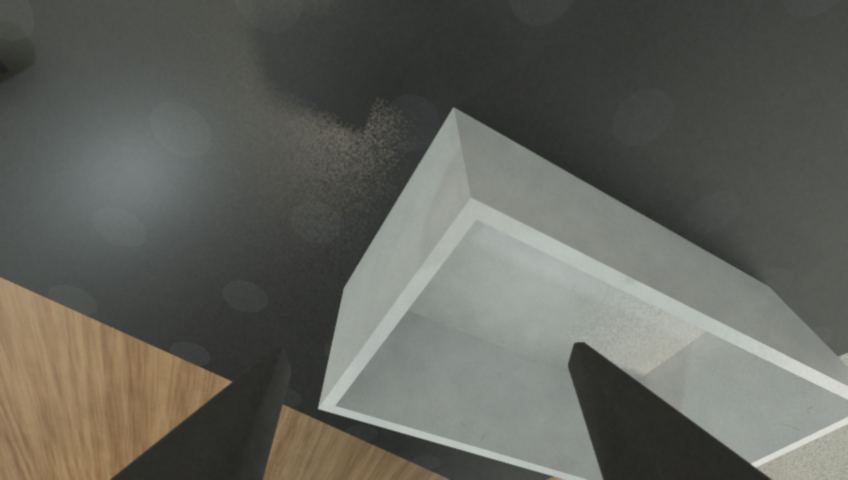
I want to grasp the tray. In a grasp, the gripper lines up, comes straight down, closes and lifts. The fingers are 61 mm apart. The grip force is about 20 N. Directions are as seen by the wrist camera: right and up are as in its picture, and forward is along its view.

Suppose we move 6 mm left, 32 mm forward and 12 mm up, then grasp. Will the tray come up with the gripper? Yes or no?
Yes

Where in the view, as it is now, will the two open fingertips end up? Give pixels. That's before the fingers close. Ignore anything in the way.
(303, 286) and (512, 281)

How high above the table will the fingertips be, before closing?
39 mm

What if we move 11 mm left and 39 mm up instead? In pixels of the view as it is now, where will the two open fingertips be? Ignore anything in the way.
(237, 180) and (519, 173)

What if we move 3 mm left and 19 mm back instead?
(235, 391) and (594, 384)

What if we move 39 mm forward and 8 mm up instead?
(328, 297) and (526, 293)

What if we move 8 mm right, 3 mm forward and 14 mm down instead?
(327, 416) and (602, 411)

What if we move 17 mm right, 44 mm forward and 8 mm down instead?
(386, 343) and (575, 340)

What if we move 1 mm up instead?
(287, 356) and (570, 350)

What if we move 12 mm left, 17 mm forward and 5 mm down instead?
(263, 358) and (500, 354)
